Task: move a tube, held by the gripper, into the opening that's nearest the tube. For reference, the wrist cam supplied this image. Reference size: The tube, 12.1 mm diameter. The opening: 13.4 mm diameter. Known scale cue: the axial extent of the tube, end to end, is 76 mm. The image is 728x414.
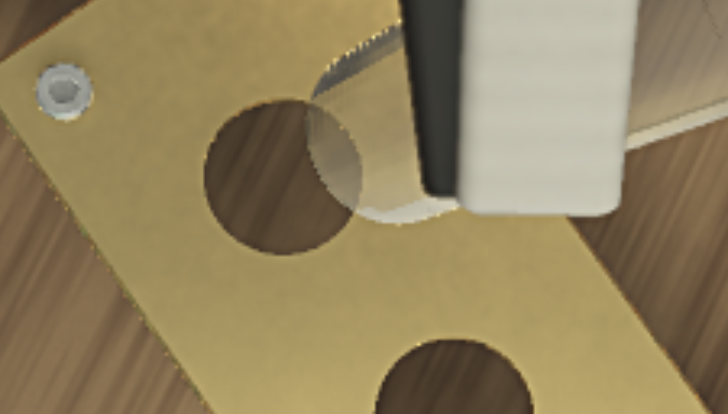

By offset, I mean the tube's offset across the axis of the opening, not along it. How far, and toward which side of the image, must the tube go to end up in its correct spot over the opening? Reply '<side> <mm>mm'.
left 5.8mm

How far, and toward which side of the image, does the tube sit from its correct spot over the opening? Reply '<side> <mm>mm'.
right 5.8mm

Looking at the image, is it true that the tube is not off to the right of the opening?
No

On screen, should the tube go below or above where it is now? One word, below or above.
above

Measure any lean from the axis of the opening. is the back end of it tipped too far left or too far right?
right

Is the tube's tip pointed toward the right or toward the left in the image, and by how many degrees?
Toward the left, 16°
